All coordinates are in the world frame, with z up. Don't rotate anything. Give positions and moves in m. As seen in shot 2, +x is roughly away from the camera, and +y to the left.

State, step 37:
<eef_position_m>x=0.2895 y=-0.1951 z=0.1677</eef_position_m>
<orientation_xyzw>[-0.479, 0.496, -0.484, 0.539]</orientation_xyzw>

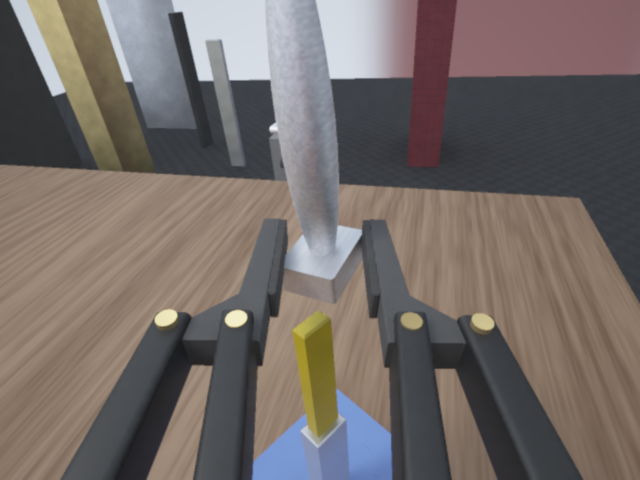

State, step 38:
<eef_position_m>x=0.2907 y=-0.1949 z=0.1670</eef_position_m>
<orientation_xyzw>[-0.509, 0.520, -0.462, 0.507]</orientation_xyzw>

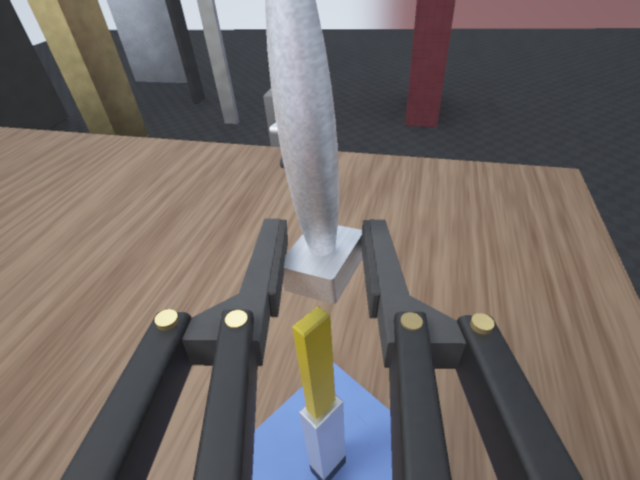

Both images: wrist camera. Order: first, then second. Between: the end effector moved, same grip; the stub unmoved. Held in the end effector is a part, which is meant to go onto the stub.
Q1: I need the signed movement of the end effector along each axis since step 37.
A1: x=0.0012 y=0.0002 z=-0.0007
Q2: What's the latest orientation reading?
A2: [-0.509, 0.520, -0.462, 0.507]
